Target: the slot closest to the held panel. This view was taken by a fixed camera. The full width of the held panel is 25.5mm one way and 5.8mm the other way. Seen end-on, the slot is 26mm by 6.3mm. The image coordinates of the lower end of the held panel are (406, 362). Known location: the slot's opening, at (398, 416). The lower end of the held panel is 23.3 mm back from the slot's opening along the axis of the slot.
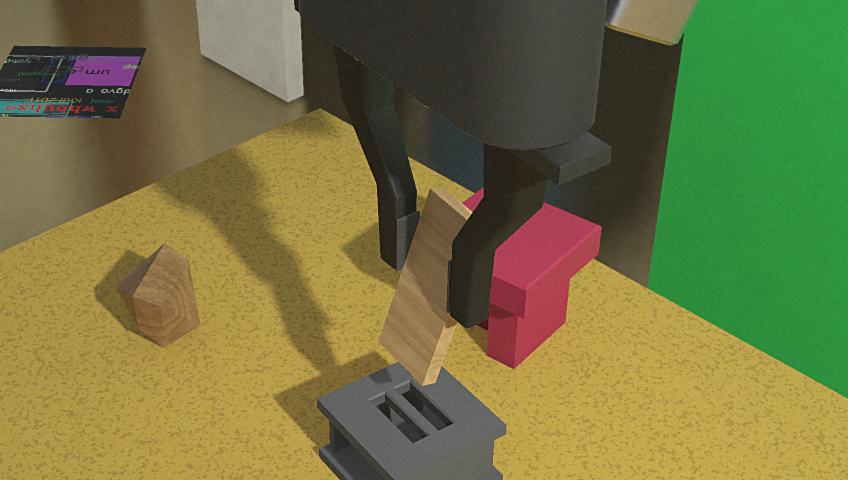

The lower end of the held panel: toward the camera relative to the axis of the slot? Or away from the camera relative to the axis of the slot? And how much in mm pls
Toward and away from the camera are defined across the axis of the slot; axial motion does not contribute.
away, 1.7 mm

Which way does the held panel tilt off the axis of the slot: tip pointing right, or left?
left

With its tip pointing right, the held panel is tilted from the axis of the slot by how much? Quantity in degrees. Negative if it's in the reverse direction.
-16.0

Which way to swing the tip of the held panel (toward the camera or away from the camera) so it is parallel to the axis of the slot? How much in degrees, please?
away, 7.1 deg

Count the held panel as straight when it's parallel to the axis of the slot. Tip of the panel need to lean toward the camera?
No

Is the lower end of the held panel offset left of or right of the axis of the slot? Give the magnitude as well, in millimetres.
right, 2.5 mm

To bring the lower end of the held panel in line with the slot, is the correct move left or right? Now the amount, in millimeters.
left, 2.5 mm
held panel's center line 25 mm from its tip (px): (427, 301)
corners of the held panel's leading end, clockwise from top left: (378, 341), (391, 339), (435, 383), (422, 386)
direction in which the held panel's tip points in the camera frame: [-0.29, 0.84, 0.45]
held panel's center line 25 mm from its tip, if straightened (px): (406, 304)
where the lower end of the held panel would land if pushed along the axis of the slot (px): (405, 413)
